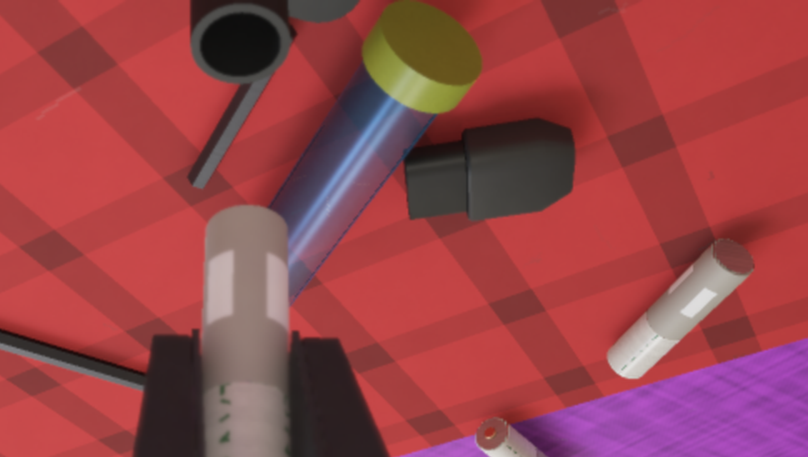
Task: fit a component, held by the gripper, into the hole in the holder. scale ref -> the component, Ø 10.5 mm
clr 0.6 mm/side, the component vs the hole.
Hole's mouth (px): [240, 45]
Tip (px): [246, 229]
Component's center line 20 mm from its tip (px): [245, 361]
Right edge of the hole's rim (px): [281, 43]
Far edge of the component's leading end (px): [247, 254]
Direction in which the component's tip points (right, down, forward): [0.04, -0.86, 0.51]
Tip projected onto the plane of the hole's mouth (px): [240, 44]
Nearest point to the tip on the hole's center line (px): [246, 230]
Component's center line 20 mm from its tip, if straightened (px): [251, 360]

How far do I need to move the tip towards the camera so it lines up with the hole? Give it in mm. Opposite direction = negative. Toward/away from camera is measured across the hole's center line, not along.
0

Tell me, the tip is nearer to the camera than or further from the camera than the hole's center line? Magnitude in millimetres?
0 mm

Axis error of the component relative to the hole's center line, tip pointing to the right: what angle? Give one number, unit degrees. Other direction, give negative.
2

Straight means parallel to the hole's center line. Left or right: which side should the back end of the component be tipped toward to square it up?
Right
